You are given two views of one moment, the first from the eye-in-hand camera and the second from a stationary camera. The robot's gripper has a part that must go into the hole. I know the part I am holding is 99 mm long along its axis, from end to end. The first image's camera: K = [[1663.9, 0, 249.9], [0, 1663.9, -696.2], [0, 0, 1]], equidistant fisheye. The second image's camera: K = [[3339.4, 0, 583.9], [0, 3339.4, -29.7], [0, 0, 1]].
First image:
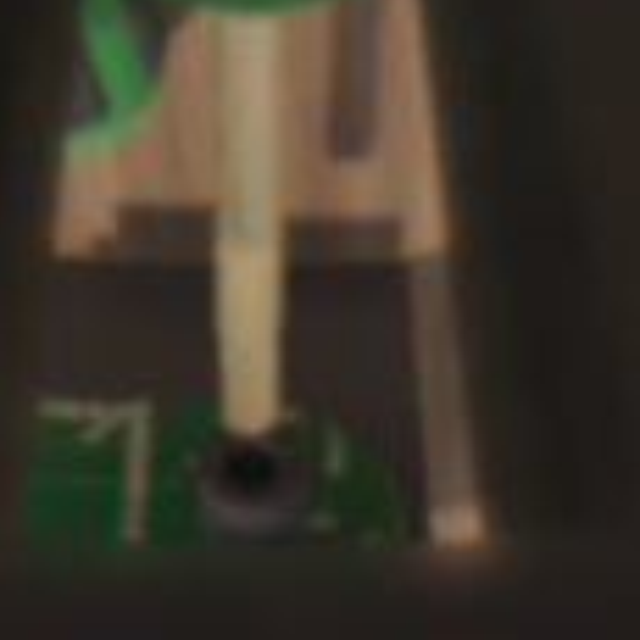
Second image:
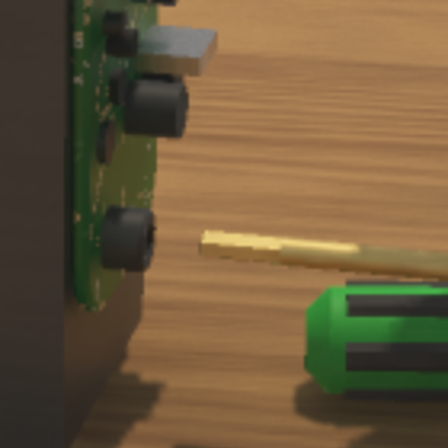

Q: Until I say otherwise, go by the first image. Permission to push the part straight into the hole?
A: Yes. It's lined up and straight, so push it straight in.
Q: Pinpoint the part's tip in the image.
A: [249, 415]
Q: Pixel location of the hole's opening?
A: [252, 465]
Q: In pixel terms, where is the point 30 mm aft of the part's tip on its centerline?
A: [249, 98]
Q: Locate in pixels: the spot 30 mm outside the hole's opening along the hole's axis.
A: [252, 179]
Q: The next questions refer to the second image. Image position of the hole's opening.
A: [149, 241]
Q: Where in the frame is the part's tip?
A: [202, 243]
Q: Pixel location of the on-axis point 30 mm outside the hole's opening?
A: [388, 263]
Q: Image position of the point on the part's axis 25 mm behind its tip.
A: [402, 262]
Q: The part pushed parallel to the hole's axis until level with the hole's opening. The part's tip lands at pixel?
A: [149, 238]
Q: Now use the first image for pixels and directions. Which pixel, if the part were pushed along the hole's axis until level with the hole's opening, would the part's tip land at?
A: [249, 468]
